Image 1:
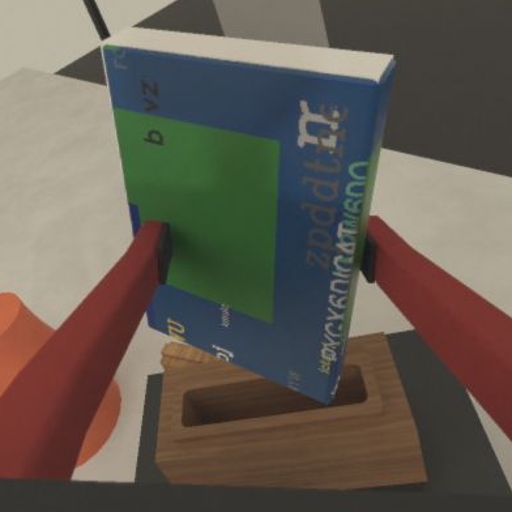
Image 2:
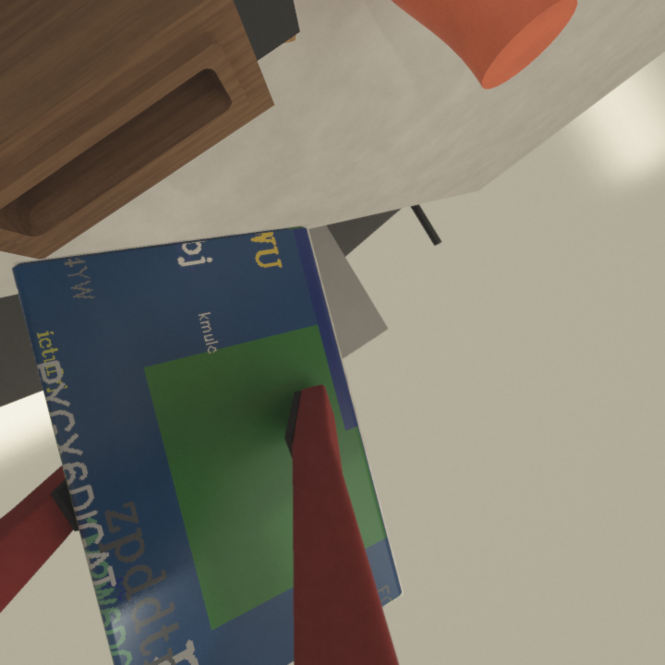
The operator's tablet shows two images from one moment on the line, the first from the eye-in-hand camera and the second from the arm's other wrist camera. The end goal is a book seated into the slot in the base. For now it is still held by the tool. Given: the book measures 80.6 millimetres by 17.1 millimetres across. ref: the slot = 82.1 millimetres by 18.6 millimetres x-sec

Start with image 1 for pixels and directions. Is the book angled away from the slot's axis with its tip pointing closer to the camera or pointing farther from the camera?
Farther
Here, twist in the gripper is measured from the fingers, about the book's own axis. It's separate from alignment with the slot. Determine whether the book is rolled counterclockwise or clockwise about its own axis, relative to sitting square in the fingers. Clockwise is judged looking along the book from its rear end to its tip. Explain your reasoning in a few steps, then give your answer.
Across its tip, its midline runs from [157, 314] to [335, 388]
Square in the fingers, that would run from [143, 347] to [337, 349]
So it's rolled about 27° clockwise
Answer: Clockwise
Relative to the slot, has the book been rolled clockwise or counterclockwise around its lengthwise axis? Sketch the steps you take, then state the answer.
Across its tip, its midline runs from [157, 314] to [335, 388]
Matched to the slot, that would run from [143, 347] to [337, 349]
So it's rolled about 27° clockwise
Answer: Clockwise
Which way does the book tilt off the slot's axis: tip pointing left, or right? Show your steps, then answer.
Tip at [238, 348]
50 mm back along its center line: [237, 258]
If it were straight, that would be at [198, 263]
The difference has a component of 36.9 px right
At about 2.78 px/mm, that's 36.9 / 2.78 = 13.3 mm
Its rear end leans asin(13.3 / 50) = 15° that way, so its tip points left
Answer: Left
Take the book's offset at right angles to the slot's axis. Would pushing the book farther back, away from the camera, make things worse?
Yes
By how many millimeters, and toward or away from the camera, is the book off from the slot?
1.9 mm away from the camera.
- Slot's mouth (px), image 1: [268, 396]
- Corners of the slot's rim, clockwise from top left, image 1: [183, 391], [359, 362], [369, 402], [181, 428]
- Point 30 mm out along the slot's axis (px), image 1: [250, 354]
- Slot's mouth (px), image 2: [114, 161]
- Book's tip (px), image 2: [180, 249]
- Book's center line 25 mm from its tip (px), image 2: [200, 326]
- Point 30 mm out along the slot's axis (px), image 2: [162, 242]
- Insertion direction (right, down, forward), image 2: [-0.51, -0.86, 0.03]
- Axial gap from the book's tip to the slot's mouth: 34.3 mm
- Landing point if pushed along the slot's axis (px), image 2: [125, 155]
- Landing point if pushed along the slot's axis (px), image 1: [260, 395]
